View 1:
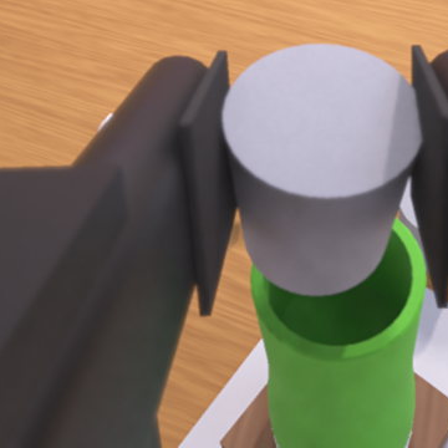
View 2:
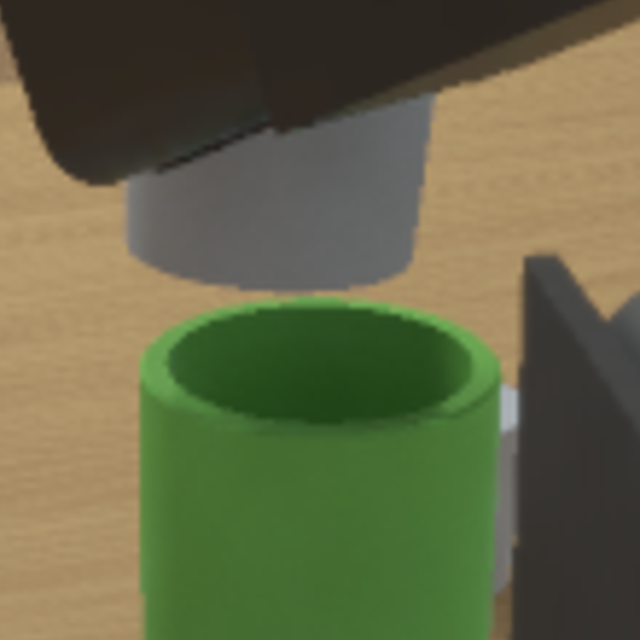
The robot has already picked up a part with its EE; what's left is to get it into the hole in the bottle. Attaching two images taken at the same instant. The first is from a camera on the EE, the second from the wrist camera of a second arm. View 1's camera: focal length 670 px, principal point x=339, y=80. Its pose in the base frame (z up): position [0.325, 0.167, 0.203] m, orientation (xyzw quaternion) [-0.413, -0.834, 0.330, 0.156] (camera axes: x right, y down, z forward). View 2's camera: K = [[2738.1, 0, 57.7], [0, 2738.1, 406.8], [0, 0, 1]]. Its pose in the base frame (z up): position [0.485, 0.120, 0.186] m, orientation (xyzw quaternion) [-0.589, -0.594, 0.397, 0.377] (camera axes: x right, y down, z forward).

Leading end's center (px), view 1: x=315, y=227
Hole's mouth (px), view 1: x=338, y=271
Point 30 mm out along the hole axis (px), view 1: x=334, y=161
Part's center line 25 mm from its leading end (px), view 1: x=323, y=123
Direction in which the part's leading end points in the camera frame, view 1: [-0.07, 0.69, 0.72]
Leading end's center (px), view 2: x=269, y=248
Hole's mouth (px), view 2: x=319, y=361
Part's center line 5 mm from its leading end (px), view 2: x=273, y=186
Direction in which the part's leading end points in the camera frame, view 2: [-0.03, 0.94, 0.35]
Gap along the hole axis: 9.6 mm
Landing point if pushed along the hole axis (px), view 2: x=267, y=362
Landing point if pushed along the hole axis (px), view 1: x=318, y=257
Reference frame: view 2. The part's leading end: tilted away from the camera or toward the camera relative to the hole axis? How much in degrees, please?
Toward, 4 degrees
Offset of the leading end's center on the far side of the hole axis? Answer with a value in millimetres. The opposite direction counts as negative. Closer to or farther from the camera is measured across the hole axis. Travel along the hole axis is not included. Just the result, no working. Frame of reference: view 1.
2.6
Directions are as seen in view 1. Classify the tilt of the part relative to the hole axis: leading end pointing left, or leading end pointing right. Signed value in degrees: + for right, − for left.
-4
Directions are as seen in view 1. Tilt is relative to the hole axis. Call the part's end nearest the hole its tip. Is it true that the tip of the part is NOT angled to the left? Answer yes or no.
no
